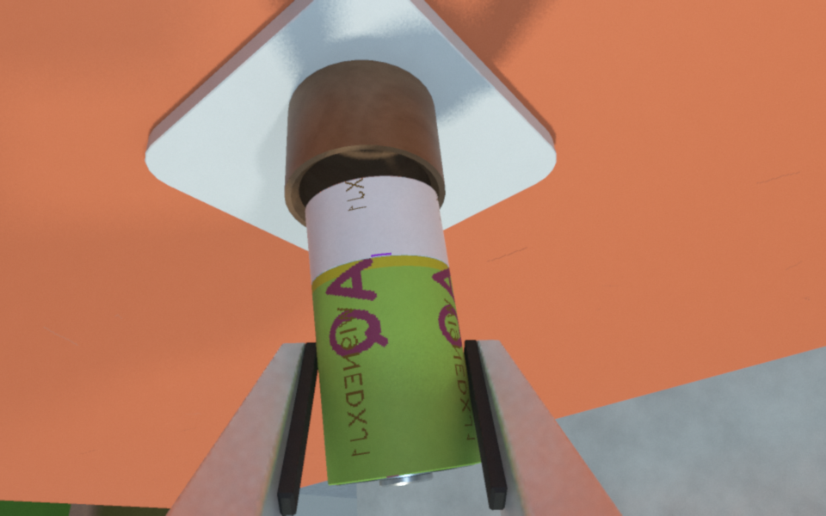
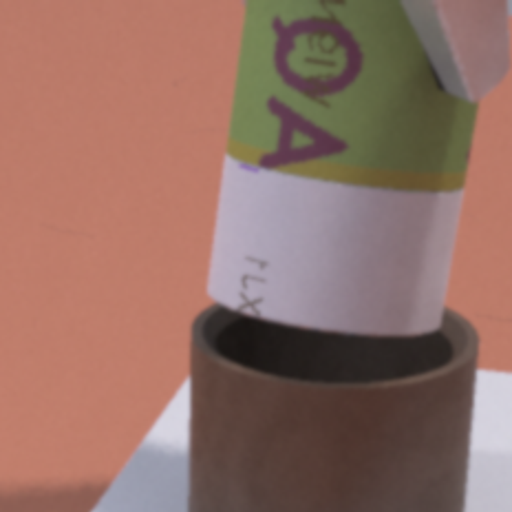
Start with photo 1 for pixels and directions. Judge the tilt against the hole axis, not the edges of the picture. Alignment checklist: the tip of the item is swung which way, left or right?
left

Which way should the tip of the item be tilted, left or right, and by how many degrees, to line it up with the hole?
Right, 4 degrees

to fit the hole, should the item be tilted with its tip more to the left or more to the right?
right

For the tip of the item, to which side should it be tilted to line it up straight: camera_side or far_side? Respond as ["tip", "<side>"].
["tip", "far_side"]

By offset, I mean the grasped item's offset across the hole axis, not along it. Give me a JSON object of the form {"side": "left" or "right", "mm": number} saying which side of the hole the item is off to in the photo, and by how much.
{"side": "right", "mm": 1.1}

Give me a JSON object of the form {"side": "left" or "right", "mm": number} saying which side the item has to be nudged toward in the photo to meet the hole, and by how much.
{"side": "left", "mm": 1.1}

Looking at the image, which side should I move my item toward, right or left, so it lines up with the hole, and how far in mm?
Left, 1.1 mm

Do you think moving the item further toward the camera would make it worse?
Yes

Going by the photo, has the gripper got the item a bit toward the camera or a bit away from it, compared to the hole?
A bit toward the camera, 0.9 mm.

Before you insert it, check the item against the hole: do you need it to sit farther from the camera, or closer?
Farther
